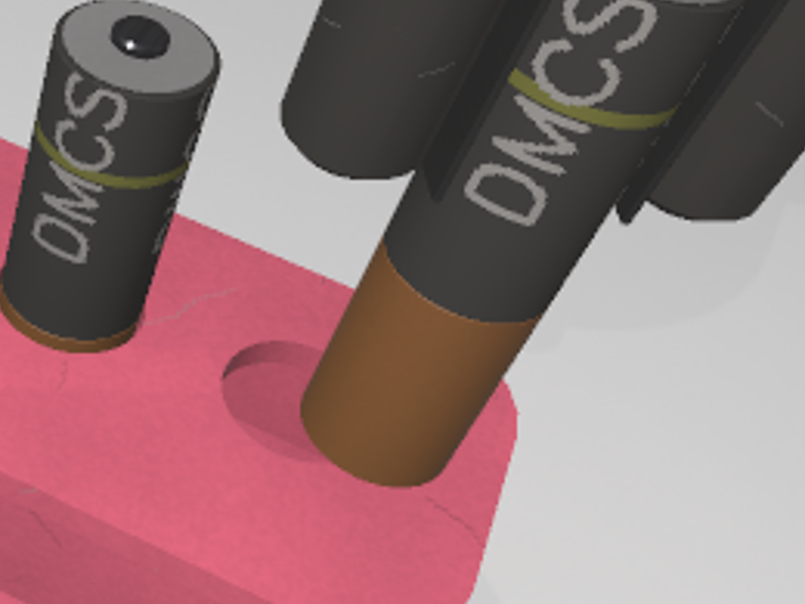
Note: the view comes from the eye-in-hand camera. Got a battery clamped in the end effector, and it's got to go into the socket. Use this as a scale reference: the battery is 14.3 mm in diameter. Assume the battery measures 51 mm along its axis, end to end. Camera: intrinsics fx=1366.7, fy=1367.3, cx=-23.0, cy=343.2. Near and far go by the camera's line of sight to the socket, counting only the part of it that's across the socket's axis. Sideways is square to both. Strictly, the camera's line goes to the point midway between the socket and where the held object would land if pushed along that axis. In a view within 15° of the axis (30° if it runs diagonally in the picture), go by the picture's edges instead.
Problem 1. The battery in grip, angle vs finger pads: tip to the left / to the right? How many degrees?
left, 1.5°
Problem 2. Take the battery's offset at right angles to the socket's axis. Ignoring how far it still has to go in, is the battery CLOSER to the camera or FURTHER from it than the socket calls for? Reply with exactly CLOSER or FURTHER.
CLOSER
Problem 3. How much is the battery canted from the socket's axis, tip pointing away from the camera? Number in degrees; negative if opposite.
-2.1
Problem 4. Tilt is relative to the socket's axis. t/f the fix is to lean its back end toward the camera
true
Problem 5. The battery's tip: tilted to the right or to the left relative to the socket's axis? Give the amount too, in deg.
left, 0.6°
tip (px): (373, 429)
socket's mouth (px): (299, 399)
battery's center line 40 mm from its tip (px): (576, 71)
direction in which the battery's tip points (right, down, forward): [-0.17, 0.69, 0.70]
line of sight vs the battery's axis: 48.0°
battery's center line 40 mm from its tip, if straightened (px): (567, 78)
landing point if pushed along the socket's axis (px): (367, 440)
